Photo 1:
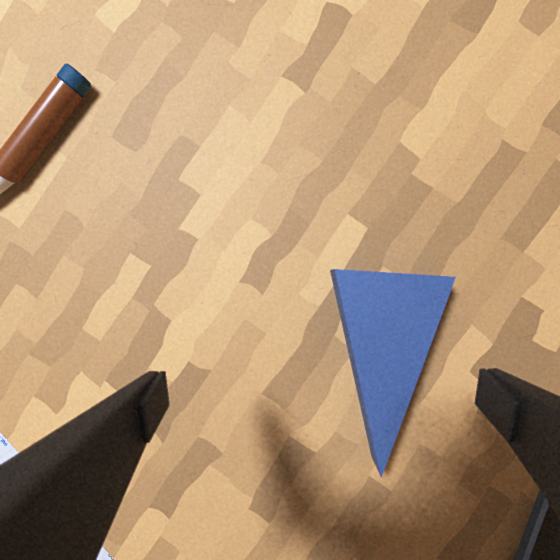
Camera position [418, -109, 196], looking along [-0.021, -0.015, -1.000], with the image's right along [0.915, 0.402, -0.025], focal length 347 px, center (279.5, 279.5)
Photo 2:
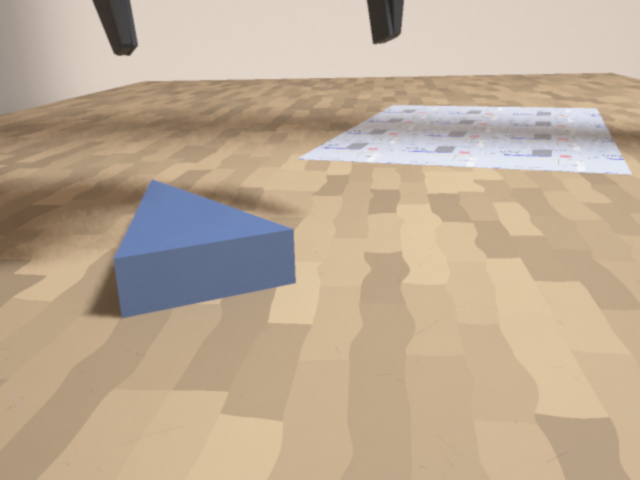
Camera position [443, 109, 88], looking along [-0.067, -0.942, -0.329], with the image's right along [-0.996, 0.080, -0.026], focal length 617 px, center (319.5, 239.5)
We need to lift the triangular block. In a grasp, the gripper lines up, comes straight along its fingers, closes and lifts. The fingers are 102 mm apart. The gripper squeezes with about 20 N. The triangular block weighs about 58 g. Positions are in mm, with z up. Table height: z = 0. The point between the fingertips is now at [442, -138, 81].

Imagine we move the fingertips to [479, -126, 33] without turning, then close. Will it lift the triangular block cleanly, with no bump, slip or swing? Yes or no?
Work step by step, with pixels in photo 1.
Open fingertips: [284, 366] and [505, 364]
Their height above the table: 33 mm
Way in: clear.
Between the pads: nothing. They close 11 mm short of it.
Answer: No
